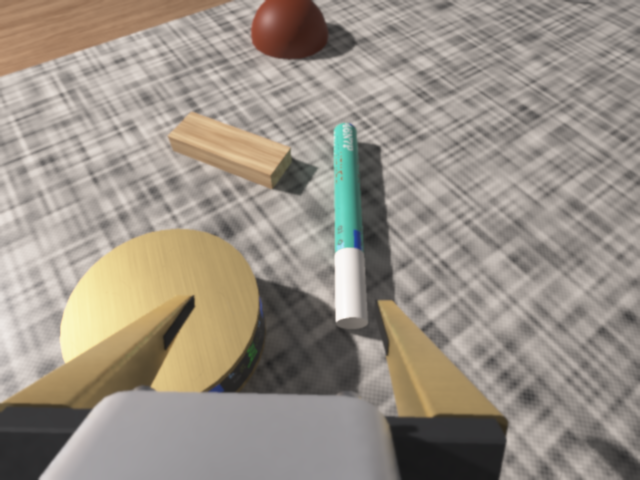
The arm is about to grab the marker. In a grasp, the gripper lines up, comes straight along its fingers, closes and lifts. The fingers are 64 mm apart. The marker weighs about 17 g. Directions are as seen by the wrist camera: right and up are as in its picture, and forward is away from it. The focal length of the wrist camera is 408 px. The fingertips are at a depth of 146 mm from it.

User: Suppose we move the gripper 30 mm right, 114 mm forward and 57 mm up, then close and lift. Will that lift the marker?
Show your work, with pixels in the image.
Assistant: Open fingertips: [296, 184] and [397, 186]
Their height above the table: 6 mm
Way in: clear.
The fingers overlap it by 18 mm from their tips.
Width at the pads: 15 mm
Once gripped, the pads press on it head-on.
Weight: about 17 g
Center of mass: [348, 213]
The pads can hold that.
Answer: Yes

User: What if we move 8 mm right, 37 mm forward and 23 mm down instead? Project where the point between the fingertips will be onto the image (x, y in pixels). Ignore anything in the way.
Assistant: [309, 341]

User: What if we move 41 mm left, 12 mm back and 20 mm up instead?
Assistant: [156, 247]

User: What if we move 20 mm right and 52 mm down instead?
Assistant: [341, 448]

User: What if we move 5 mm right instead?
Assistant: [298, 303]

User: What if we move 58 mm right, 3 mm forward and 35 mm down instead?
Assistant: [444, 397]

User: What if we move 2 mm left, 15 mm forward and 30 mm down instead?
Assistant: [283, 372]

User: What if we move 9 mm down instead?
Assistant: [284, 327]

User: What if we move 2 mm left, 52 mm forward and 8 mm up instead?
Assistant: [290, 269]
